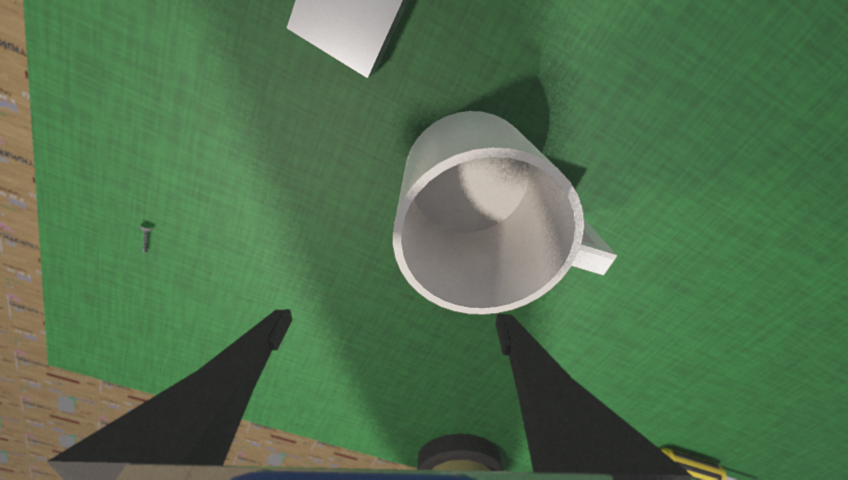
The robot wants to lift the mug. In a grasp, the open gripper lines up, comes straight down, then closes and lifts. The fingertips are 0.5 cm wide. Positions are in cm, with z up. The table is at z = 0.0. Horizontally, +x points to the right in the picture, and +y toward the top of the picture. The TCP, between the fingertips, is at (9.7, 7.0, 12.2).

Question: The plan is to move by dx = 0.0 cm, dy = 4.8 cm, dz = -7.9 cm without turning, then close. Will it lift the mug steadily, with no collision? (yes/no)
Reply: no

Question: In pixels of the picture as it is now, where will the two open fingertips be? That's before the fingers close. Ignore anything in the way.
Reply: (330, 124) and (478, 127)

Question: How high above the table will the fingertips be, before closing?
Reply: 4.3 cm

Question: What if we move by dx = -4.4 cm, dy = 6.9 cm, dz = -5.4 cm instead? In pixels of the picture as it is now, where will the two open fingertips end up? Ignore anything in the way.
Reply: (191, 78) and (374, 82)

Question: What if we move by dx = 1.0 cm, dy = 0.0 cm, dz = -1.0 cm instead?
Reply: (329, 295) and (519, 299)

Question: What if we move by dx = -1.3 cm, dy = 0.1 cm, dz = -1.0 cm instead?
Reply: (264, 293) and (454, 297)

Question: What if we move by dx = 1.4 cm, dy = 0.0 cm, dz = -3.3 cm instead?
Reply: (350, 261) and (514, 264)
